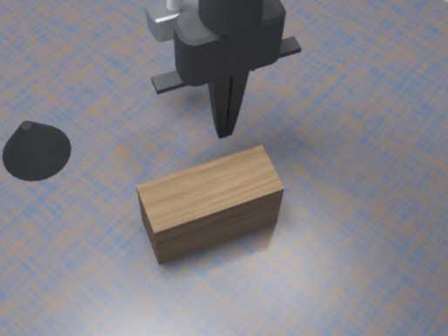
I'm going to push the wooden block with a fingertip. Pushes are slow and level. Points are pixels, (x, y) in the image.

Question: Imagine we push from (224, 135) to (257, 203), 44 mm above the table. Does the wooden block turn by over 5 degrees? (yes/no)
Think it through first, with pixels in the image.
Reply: In the image, it goes mostly down.
The center of mass is at (210, 205).
The push's line passes right of the center of mass.
Pushing down, right of the center of mass, turns it clockwise.
Answer: yes
